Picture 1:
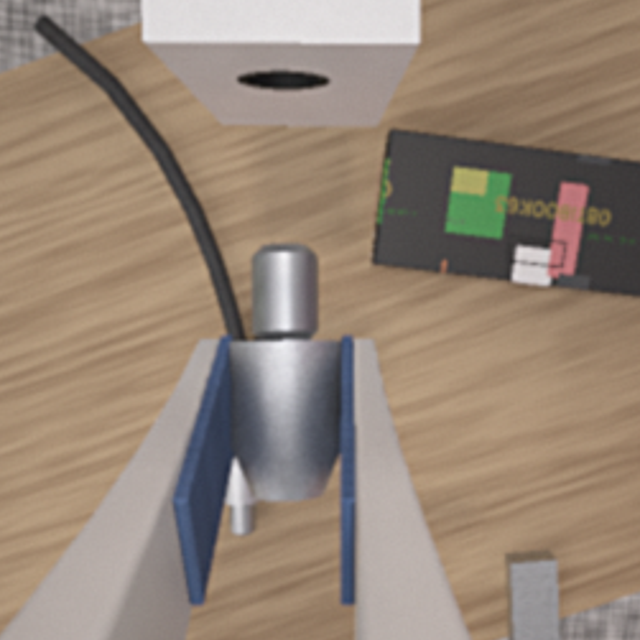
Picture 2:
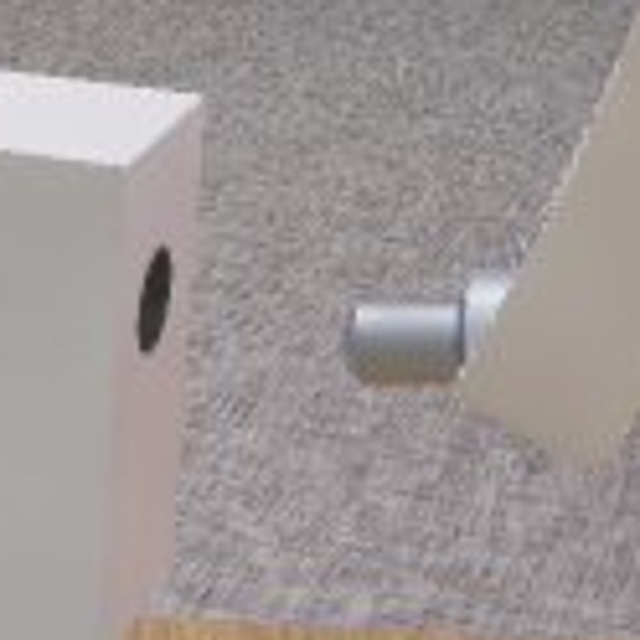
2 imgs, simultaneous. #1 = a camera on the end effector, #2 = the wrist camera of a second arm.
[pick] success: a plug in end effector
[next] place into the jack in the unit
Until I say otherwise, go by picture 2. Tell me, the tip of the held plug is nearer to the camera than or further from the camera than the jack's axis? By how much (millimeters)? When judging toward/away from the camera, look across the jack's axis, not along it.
0.1 mm further
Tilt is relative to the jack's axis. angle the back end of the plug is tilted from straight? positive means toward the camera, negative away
+3°
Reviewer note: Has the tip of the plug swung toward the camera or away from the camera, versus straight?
The tip has swung 3° away from the camera.
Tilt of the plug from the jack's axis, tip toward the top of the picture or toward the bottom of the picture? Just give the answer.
down
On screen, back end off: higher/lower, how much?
Higher, 9°
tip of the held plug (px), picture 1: (284, 246)
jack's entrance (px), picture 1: (283, 80)
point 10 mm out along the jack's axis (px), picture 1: (284, 153)
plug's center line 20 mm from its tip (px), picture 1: (286, 381)
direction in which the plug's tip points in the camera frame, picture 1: [-0.02, -1.00, 0.00]
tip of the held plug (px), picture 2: (350, 339)
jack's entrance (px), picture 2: (154, 300)
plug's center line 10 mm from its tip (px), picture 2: (439, 341)
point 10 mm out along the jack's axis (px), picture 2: (237, 313)
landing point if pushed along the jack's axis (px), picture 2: (153, 307)
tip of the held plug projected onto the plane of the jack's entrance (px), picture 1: (282, 82)
